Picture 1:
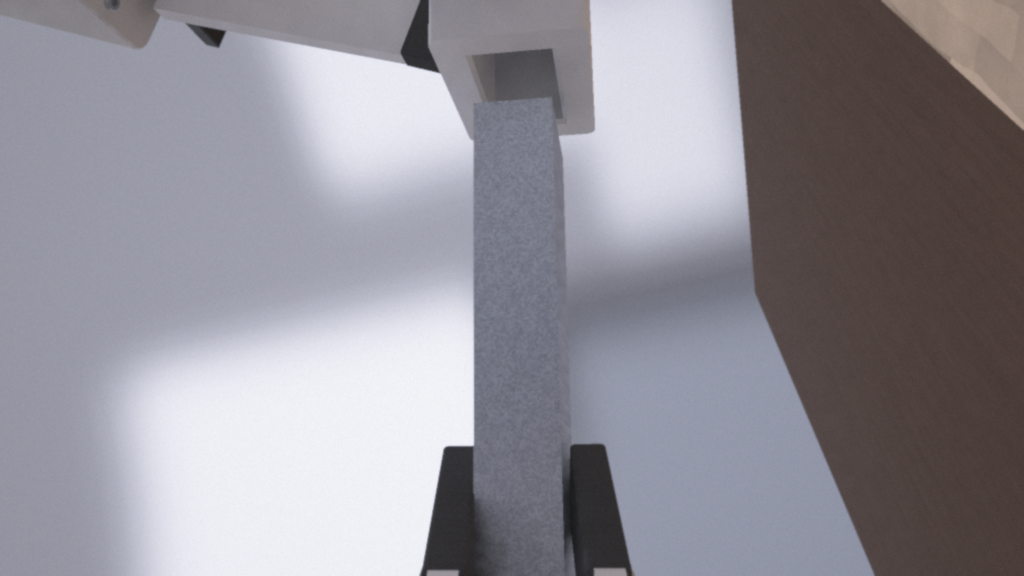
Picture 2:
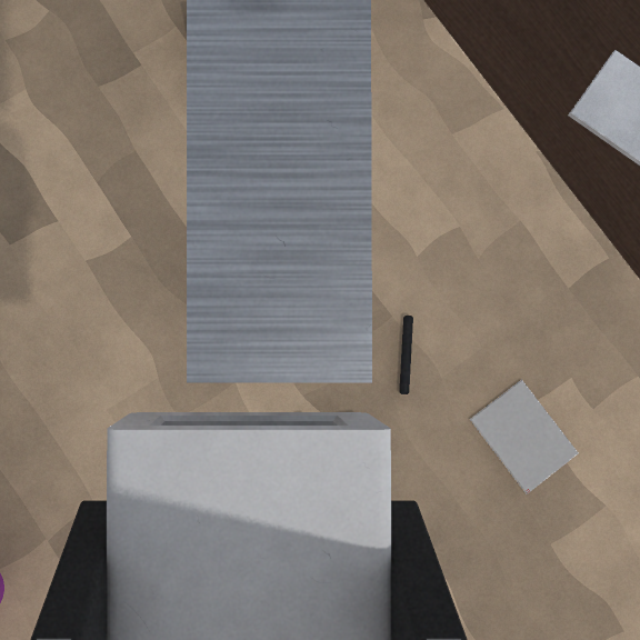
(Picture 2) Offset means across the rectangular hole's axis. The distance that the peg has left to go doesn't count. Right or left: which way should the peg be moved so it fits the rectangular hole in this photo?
left
